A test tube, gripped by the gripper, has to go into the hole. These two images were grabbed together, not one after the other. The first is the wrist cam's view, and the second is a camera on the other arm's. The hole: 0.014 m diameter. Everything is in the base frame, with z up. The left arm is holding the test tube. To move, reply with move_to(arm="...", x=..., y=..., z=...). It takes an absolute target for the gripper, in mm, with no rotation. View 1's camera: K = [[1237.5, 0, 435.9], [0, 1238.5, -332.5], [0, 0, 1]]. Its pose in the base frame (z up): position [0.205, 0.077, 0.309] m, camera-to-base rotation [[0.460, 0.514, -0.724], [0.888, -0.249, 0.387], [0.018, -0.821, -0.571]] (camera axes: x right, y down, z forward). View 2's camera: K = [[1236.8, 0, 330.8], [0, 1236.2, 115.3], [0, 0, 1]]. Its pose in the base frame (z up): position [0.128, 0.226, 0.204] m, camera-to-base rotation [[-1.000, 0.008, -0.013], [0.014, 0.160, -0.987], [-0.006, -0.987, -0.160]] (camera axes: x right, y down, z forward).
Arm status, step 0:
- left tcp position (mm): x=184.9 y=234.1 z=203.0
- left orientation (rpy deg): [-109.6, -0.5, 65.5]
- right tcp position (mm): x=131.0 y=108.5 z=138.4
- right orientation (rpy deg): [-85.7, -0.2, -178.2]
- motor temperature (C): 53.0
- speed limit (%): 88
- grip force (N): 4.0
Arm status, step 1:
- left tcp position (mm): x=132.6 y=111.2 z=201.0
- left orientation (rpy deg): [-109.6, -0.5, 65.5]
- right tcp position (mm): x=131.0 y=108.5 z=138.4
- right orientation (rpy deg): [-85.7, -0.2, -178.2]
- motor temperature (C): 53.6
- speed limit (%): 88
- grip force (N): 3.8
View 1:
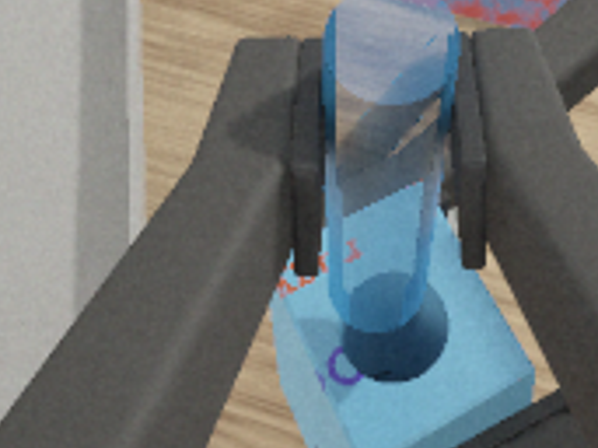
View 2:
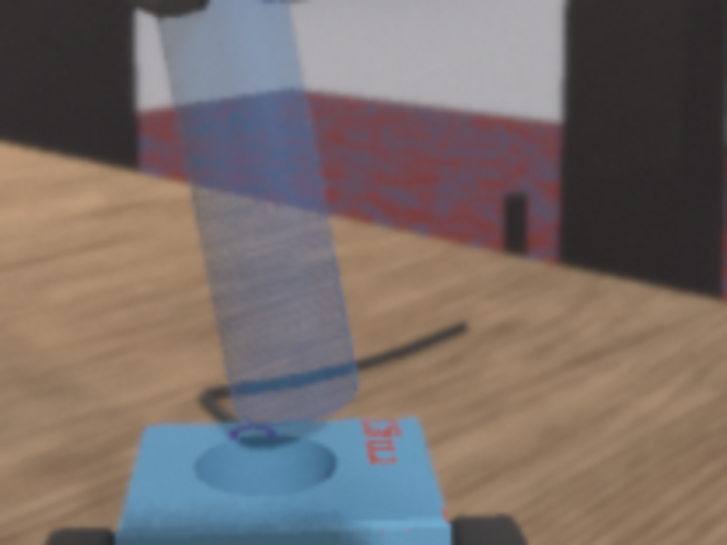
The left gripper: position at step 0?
x=184.9 y=234.1 z=203.0
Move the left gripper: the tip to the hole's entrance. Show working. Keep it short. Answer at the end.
Now at x=132.6 y=111.2 z=201.0
Move by x=3.1 y=0.8 z=-5.8
x: 132.6 + 3.1 = 135.7
y: 111.2 + 0.8 = 112.0
z: 201.0 - 5.8 = 195.2
Final answer: move_to(arm="left", x=135.7, y=112.0, z=195.2)
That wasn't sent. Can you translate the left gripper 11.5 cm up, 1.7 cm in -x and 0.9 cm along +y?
move_to(arm="left", x=115.6, y=120.2, z=316.0)
